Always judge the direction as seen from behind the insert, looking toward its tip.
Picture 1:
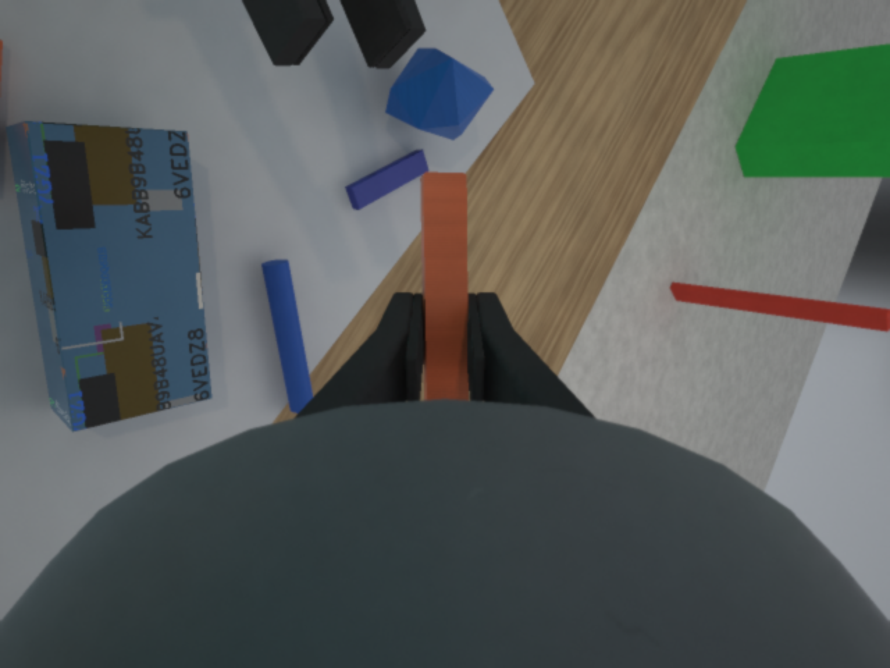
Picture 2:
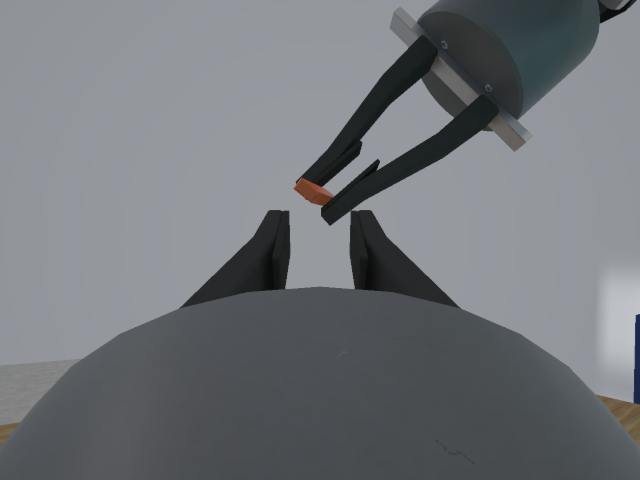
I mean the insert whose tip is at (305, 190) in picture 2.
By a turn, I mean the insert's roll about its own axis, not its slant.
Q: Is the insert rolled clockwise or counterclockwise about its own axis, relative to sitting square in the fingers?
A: clockwise
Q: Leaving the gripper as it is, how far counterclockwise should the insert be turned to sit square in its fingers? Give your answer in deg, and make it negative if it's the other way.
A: 9
